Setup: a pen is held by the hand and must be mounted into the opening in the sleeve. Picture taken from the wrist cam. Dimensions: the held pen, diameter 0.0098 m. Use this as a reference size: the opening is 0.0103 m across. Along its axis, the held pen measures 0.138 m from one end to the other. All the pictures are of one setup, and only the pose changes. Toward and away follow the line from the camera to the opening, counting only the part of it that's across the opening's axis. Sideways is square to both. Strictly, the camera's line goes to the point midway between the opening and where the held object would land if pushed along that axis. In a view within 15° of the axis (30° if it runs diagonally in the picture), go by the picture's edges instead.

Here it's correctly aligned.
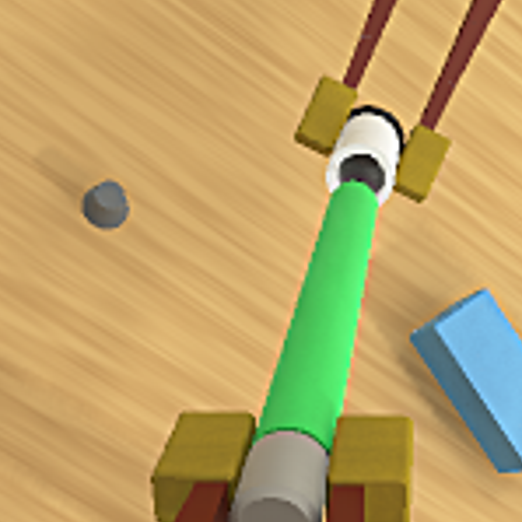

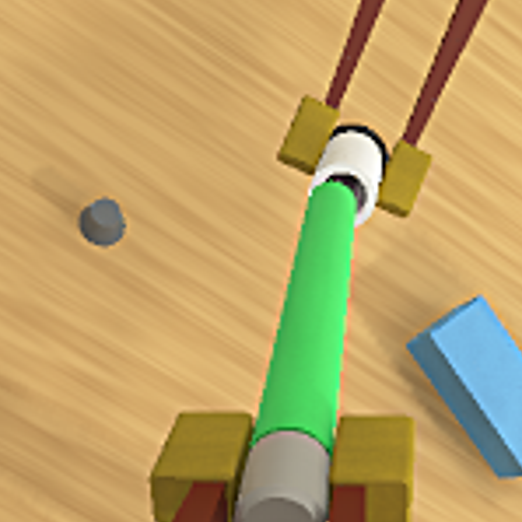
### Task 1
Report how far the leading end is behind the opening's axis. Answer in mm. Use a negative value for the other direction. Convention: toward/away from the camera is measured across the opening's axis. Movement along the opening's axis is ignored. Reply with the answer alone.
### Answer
-4.0

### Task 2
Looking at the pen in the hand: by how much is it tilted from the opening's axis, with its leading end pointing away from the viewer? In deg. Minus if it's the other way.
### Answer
+1

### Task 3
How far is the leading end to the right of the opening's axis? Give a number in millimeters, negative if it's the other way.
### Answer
-2.4

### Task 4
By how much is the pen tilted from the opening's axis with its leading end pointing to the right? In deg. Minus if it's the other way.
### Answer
-2

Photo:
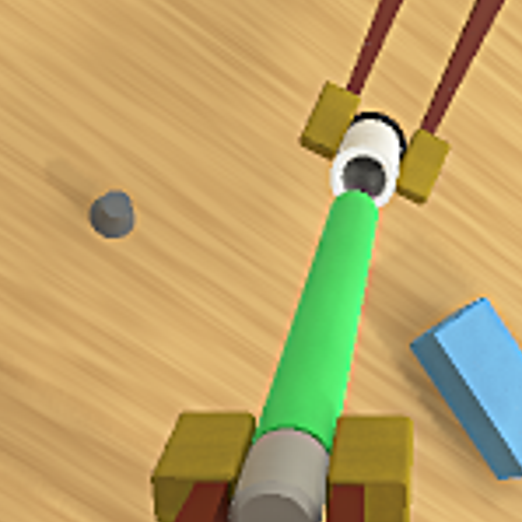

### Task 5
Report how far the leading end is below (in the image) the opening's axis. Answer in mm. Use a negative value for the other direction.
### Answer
0.0

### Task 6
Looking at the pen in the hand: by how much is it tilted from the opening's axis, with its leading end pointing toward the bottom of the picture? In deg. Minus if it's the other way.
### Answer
0

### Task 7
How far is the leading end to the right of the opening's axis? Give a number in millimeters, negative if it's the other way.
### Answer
0.0

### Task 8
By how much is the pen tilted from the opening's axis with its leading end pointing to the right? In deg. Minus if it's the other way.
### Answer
0

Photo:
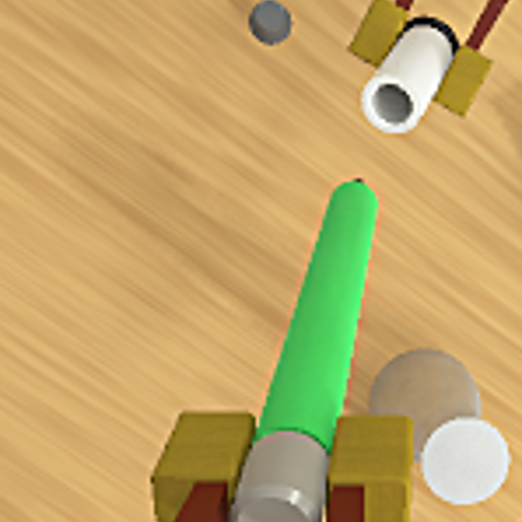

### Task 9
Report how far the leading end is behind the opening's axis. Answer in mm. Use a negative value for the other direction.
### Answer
-2.8

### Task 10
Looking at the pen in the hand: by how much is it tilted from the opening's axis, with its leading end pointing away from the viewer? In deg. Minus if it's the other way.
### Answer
+21

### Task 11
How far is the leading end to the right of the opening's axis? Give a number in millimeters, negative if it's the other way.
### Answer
+3.4

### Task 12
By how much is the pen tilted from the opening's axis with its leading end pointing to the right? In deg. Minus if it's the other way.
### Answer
-5
